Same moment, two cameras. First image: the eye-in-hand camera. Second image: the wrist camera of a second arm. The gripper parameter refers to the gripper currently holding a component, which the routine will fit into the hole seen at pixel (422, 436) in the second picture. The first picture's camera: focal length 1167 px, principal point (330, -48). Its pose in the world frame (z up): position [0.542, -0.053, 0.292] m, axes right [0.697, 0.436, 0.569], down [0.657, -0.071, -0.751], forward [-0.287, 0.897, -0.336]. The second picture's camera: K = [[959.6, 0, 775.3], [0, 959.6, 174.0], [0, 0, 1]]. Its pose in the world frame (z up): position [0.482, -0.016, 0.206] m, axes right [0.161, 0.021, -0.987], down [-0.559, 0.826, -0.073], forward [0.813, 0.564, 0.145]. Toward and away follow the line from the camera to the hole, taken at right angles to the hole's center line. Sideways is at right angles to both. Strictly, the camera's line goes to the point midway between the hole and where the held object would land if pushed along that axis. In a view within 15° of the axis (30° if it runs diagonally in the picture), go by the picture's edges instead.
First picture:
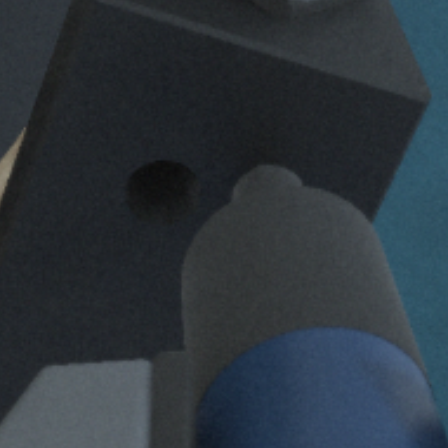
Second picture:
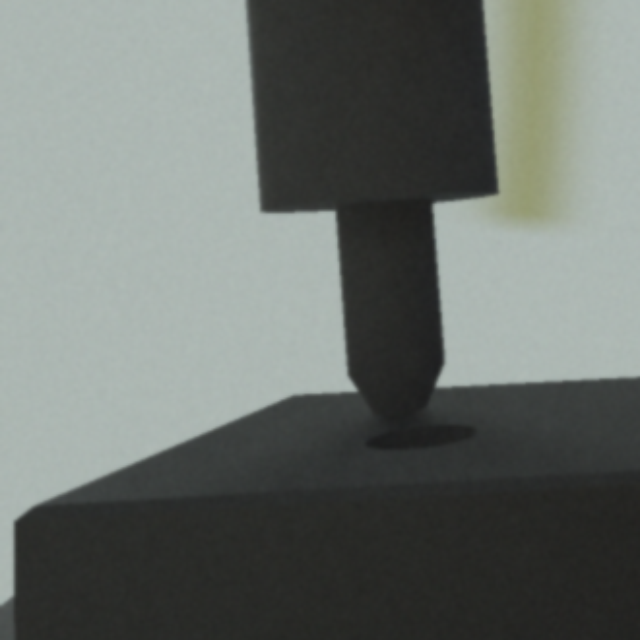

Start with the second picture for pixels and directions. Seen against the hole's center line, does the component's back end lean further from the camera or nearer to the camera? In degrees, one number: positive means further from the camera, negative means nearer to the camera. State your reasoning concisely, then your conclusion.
Tip at (400, 410)
20 mm back along its center line: (378, 119)
If it were straight, that would be at (393, 118)
The difference has a component of 0.6 px further from the camera
At about 1.58 px/mm, that's 0.6 / 1.58 = 0.4 mm
Its back end leans asin(0.4 / 20) = 1° that way, so its tip points nearer to the camera
Answer: 1
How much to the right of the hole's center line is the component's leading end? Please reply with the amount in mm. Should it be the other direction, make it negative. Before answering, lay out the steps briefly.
Tip at (400, 410), hole at (422, 436)
Gap along the axis ≈ 0.2 mm
Pushed straight in, it lands at (400, 413)
Its miss has a component of 21.2 px to the left
Scale that way ≈ 16.72 px/mm
Offset = 21.2 / 16.72 = 1.3 mm
Answer: -1.3
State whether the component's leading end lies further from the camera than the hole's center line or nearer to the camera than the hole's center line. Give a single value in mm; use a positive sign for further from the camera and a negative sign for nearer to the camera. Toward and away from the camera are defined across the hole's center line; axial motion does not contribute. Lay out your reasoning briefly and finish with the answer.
The second picture: tip at (400, 410), hole at (422, 436)
The first picture: tip at (265, 182), hole at (163, 193)
Let g be the gap along the axis, d the offset away from the second picture's camera, and s the offset to the right in the second picture
s ≈ -1.3 mm
In the second picture it looks 1.9 mm out along the axis: 0.98 g + 0.2 d = 1.9
In the first picture it looks 8.7 mm across the axis (right is positive): 1.0 d - 0.03 s = 8.7
Solving: g = 0.2 mm, d = 8.7 mm
Answer: 8.7
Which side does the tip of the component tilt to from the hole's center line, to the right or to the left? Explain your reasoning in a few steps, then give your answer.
Tip at (400, 410)
20 mm back along its center line: (378, 119)
If it were straight, that would be at (393, 118)
The difference has a component of 15.1 px to the left
At about 15.59 px/mm, that's 15.1 / 15.59 = 1.0 mm
Its back end leans asin(1.0 / 20) = 3° that way, so its tip points to the right
Answer: Right
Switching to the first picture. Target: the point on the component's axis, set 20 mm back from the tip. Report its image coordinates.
(293, 323)
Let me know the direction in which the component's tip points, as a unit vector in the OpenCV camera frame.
[-0.15, -0.31, 0.94]
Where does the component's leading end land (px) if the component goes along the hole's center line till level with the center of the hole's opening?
(264, 181)
